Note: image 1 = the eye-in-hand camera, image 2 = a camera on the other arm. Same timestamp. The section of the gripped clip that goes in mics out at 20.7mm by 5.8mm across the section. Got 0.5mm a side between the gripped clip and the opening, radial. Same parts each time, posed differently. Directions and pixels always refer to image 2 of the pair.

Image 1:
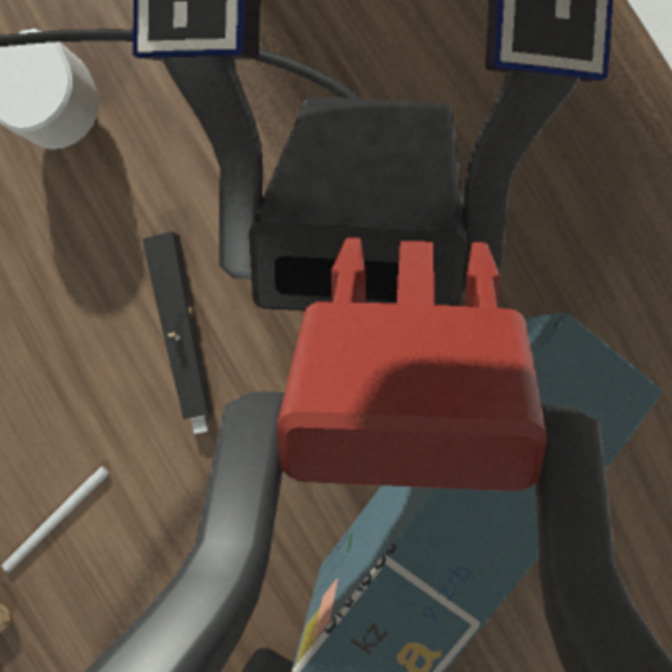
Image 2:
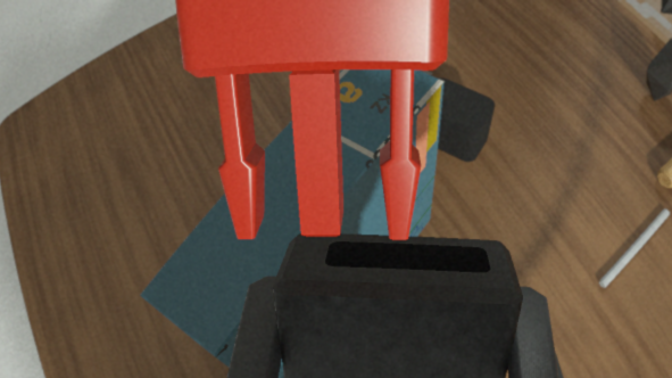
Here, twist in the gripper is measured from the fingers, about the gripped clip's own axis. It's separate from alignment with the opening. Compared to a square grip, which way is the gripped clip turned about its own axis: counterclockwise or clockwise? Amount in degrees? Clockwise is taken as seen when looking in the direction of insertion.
0°

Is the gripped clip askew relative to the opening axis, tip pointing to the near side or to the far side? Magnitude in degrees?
Far side, 2°

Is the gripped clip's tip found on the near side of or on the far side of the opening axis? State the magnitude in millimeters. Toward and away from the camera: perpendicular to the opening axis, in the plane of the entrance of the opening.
Near side, 8.3 mm

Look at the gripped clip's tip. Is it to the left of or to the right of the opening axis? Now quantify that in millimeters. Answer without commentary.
Left, 10.2 mm
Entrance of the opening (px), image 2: x=408, y=256

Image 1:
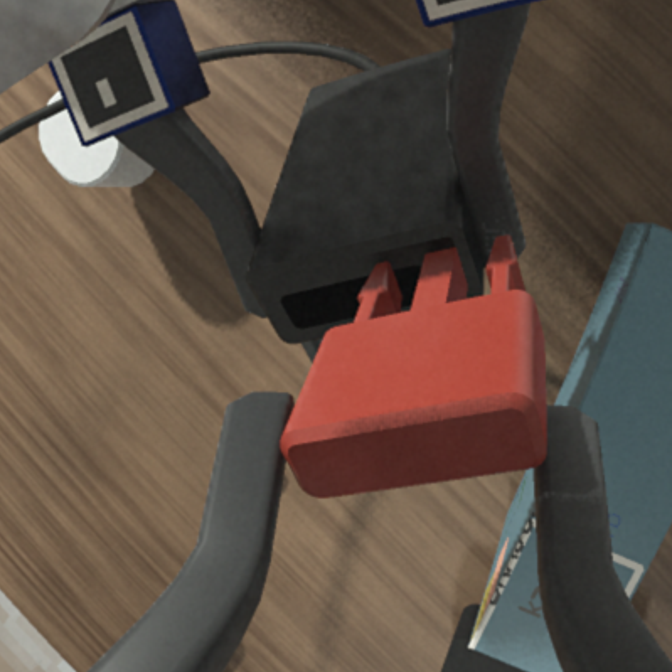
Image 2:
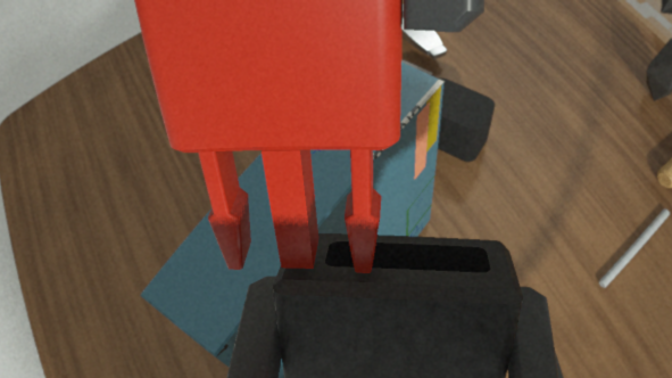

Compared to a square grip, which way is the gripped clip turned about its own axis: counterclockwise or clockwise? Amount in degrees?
Counterclockwise, 19°

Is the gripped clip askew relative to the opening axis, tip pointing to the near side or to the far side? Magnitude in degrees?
Far side, 13°

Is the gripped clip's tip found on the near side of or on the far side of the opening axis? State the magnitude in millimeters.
Near side, 1.1 mm

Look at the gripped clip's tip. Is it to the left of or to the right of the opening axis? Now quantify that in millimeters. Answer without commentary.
Left, 14.1 mm
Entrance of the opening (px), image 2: x=408, y=256

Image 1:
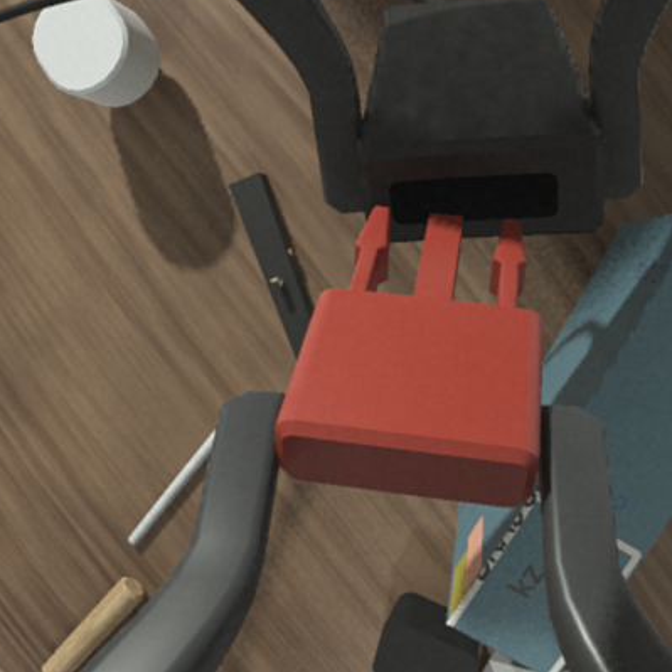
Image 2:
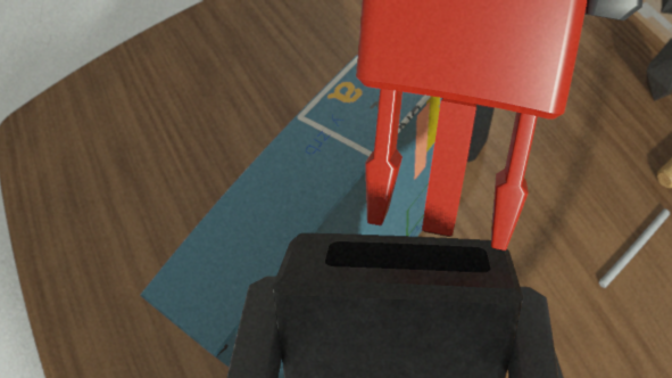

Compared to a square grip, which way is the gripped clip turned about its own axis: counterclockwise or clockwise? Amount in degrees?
0°

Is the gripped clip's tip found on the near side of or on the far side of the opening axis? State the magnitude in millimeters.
Far side, 2.9 mm

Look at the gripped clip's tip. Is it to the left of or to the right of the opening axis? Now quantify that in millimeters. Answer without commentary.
Right, 3.8 mm
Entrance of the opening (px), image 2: x=408, y=256

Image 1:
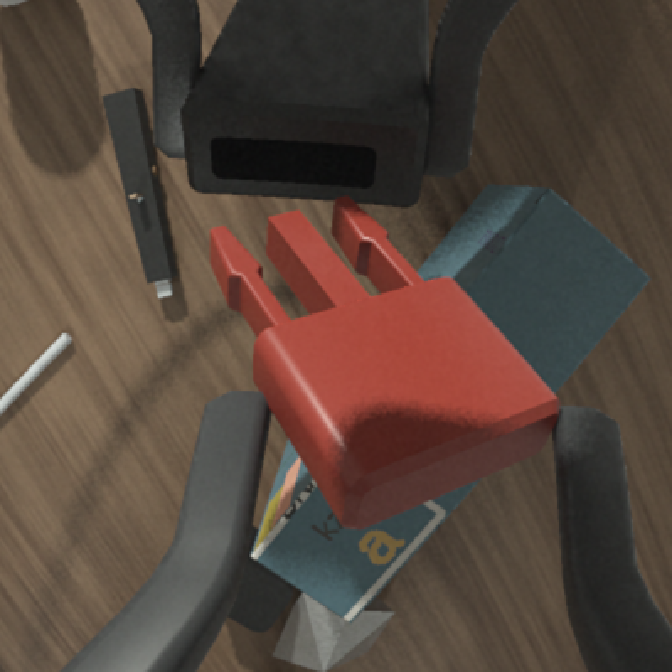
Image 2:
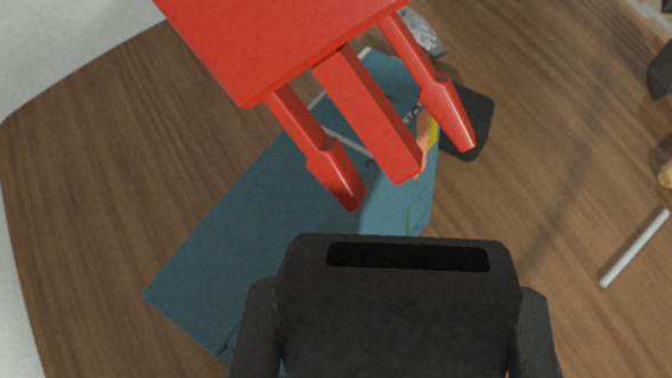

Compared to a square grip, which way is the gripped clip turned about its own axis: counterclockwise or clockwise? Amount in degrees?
Clockwise, 10°

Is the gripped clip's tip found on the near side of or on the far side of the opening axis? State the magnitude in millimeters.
Far side, 2.7 mm

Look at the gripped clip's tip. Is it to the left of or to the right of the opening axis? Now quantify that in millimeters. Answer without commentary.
Left, 0.1 mm
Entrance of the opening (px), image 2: x=408, y=256
